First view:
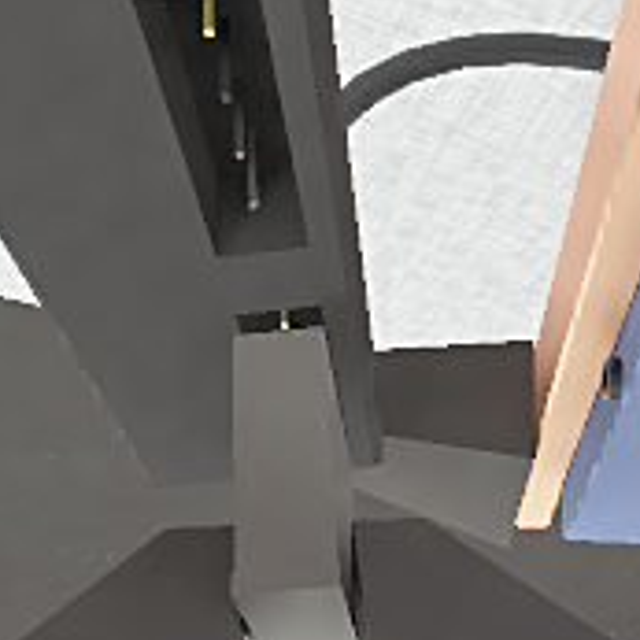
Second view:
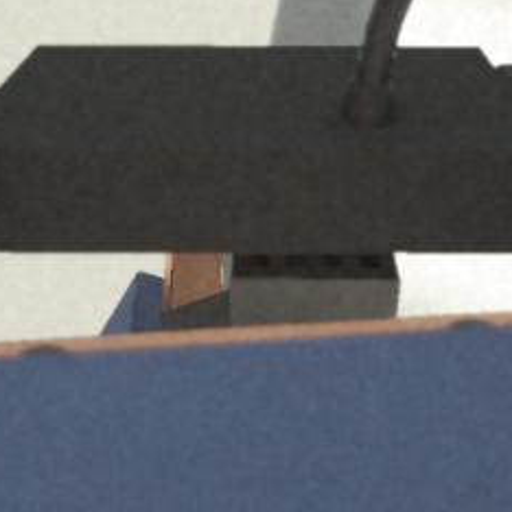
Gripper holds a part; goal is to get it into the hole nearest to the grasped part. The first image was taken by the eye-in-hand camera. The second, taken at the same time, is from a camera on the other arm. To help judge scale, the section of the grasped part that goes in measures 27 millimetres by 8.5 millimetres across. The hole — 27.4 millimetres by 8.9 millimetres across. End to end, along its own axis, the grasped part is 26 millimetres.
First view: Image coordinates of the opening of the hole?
(297, 383)
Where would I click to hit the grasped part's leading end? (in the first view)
(298, 405)
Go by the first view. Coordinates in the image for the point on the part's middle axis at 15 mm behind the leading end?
(304, 535)
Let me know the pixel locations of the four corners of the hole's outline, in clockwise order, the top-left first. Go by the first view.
(235, 315), (321, 305), (347, 438), (278, 445)
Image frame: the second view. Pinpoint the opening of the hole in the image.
(360, 220)
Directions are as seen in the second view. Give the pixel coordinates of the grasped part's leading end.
(314, 259)
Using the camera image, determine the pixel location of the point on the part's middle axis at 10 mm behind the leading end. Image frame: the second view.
(312, 303)
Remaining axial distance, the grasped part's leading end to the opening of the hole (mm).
7.5 mm
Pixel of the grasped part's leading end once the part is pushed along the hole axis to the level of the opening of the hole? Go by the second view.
(315, 224)
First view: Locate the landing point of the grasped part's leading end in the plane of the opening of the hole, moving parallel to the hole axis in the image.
(295, 346)
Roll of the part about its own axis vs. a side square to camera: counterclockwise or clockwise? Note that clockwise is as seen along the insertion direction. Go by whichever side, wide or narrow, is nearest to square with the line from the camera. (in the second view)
clockwise
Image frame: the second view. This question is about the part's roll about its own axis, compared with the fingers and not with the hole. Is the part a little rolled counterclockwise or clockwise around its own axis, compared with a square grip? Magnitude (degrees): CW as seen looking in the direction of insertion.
7° counterclockwise
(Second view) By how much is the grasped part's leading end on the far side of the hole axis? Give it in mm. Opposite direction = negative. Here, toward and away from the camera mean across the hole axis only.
-1.7
